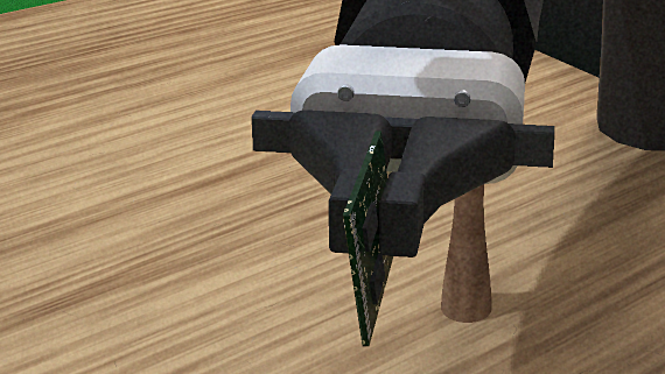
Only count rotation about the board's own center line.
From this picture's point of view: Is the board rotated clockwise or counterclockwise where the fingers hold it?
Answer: Counterclockwise
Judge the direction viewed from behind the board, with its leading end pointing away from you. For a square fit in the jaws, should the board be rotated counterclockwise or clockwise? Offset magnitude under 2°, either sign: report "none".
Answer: Counterclockwise
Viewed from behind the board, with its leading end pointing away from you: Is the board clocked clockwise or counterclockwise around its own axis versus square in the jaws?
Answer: Clockwise
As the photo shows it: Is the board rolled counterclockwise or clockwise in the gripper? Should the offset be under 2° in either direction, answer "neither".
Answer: Counterclockwise
